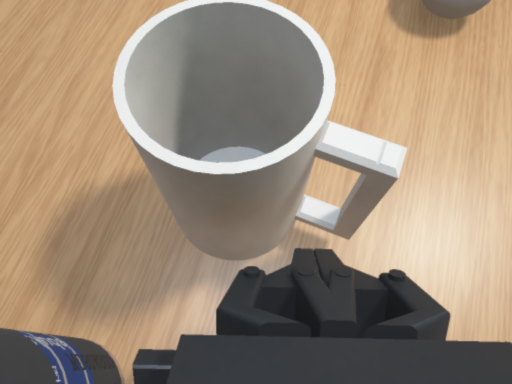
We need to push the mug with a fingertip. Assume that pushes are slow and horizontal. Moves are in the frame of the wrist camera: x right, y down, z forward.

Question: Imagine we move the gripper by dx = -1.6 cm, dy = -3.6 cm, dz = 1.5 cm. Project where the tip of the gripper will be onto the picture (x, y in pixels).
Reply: (264, 176)

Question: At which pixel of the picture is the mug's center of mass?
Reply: (246, 165)

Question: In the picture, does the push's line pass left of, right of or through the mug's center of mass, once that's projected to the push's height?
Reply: Through it

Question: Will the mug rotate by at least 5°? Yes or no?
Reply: No

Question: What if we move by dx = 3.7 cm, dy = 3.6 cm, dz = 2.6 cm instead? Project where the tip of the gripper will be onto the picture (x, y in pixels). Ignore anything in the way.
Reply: (392, 353)

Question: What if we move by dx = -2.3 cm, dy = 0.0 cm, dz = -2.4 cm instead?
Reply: (240, 299)

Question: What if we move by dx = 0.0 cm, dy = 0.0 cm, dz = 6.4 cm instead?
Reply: (293, 251)

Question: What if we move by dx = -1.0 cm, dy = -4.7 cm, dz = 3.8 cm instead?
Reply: (276, 153)

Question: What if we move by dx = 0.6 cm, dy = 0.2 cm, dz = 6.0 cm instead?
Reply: (305, 256)

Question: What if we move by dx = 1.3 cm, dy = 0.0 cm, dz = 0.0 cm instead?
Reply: (349, 279)

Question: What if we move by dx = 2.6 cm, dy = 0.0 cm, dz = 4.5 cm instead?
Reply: (355, 258)

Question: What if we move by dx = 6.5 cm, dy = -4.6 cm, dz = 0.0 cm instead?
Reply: (502, 145)
